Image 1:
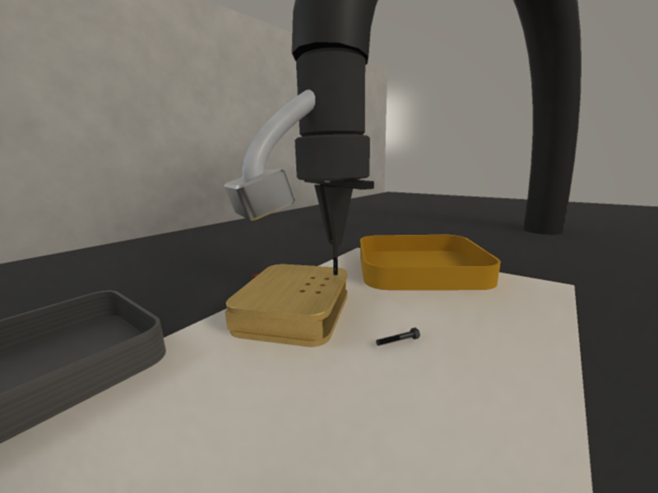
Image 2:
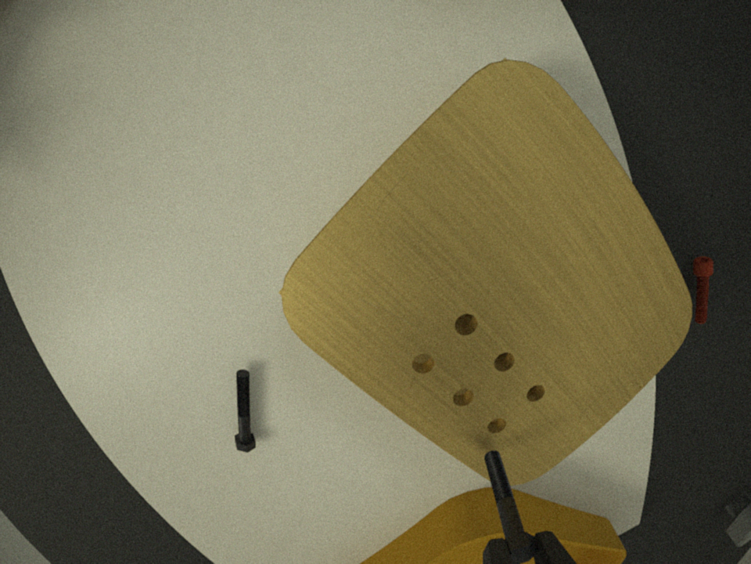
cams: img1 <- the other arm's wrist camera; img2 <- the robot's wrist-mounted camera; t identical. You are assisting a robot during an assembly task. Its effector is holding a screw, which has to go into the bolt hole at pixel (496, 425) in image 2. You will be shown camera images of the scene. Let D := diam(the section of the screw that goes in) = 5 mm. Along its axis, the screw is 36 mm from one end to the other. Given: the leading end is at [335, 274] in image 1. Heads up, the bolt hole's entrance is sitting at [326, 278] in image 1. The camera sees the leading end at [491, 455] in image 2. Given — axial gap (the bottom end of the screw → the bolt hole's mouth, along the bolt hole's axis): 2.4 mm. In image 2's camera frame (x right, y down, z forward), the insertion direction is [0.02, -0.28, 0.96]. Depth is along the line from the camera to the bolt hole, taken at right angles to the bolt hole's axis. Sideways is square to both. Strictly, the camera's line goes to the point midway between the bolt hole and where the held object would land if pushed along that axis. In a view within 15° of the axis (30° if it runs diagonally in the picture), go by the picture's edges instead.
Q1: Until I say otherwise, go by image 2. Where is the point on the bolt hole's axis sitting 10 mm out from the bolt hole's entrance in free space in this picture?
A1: [506, 448]

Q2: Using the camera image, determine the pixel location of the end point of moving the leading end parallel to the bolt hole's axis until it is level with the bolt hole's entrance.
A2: [489, 450]

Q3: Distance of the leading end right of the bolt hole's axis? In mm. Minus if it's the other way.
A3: -4.5

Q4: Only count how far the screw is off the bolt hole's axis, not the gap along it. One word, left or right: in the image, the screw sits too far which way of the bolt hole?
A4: left

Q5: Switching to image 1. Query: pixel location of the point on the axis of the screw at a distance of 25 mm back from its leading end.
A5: [335, 250]

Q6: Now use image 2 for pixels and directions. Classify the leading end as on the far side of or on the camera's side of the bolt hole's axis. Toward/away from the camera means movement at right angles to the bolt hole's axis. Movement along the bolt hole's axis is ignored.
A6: far side

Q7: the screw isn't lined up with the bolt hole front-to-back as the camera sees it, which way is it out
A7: back, away from the camera

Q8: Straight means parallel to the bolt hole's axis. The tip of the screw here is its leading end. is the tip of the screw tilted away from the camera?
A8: yes

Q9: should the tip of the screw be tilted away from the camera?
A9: no

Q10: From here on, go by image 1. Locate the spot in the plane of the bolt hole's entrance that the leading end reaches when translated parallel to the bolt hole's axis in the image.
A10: [335, 276]

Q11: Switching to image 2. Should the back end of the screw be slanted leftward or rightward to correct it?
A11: It should be slanted rightward.

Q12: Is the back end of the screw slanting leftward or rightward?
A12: It slants leftward.

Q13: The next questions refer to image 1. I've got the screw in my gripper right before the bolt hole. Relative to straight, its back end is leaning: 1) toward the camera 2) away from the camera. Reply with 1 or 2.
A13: 1

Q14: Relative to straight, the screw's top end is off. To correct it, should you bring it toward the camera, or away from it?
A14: away
